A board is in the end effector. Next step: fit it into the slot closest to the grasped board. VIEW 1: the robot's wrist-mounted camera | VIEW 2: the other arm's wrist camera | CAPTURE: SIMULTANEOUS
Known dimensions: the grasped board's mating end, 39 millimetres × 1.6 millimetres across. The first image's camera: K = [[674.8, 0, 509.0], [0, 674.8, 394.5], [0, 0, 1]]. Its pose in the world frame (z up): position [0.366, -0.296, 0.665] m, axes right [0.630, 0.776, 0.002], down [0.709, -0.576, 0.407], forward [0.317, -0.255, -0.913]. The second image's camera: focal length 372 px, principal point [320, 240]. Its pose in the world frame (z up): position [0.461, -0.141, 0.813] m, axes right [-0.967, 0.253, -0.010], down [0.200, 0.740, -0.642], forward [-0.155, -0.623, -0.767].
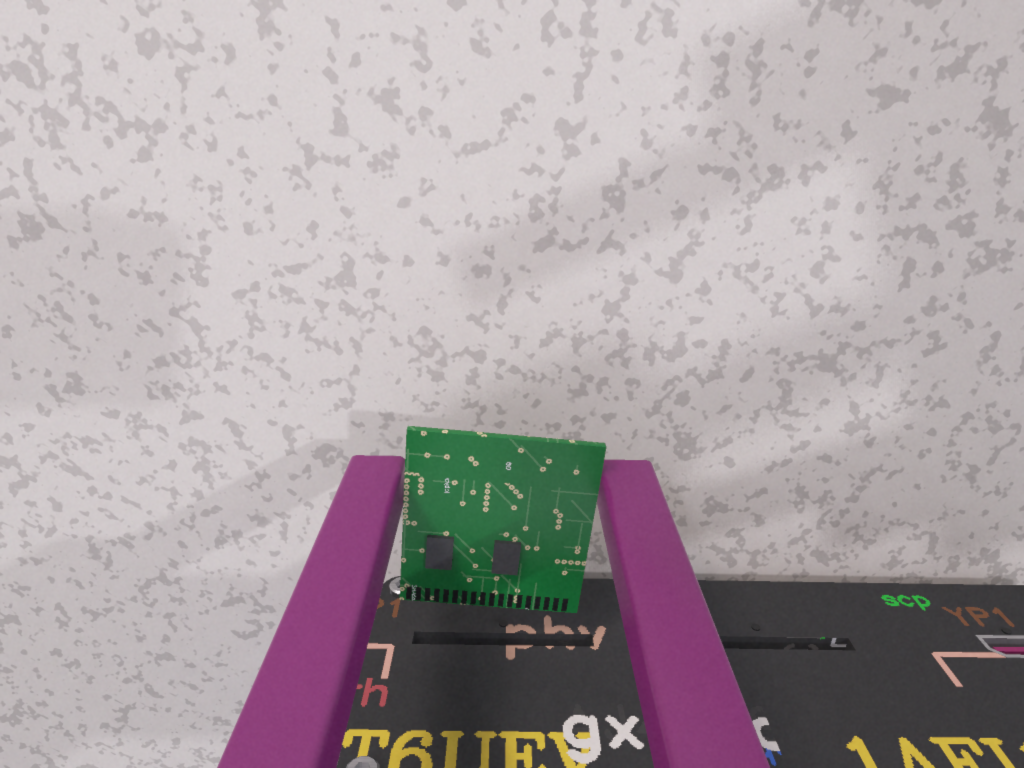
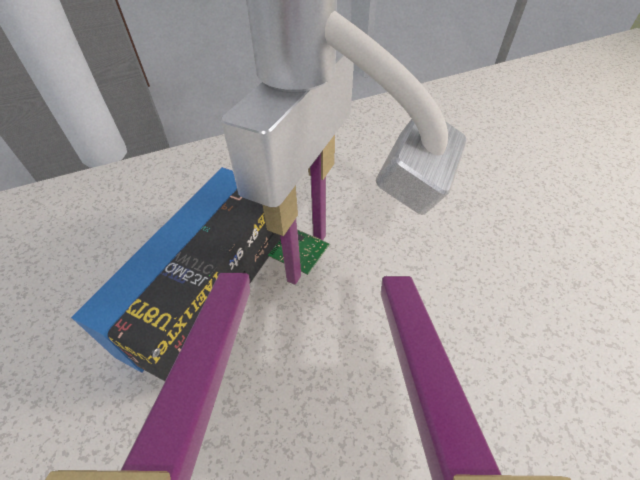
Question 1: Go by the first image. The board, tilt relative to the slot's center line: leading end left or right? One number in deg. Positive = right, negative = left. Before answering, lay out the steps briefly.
Leading end at [488, 604]
30 mm back along its center line: [501, 488]
If it were straight, that would be at [489, 487]
The difference has a component of 11.5 px right
At about 4.95 px/mm, that's 11.5 / 4.95 = 2.3 mm
Its rear end leans asin(2.3 / 30) = 4° that way, so its leading end points left
=> -4
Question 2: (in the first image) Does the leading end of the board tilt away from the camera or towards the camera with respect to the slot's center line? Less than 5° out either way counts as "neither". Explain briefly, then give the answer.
Leading end at [488, 604]
30 mm back along its center line: [501, 488]
If it were straight, that would be at [489, 487]
The difference has a component of 0.0 px away from the camera
At about 2.64 px/mm, that's 0.0 / 2.64 = 0.0 mm
Its rear end leans asin(0.0 / 30) = 0° that way
=> neither
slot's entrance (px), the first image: [503, 639]
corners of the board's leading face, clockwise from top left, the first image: [400, 595], [575, 608], [576, 613], [399, 600]
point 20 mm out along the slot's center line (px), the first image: [504, 568]
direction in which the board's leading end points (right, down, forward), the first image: [-0.10, 0.91, 0.40]
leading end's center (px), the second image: [280, 240]
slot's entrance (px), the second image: [268, 240]
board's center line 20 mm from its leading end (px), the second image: [298, 249]
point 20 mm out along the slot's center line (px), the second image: [286, 247]
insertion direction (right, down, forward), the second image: [-0.90, -0.33, 0.28]
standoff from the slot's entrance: 11.0 mm
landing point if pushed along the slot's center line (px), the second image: [269, 237]
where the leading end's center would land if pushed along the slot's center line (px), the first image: [488, 642]
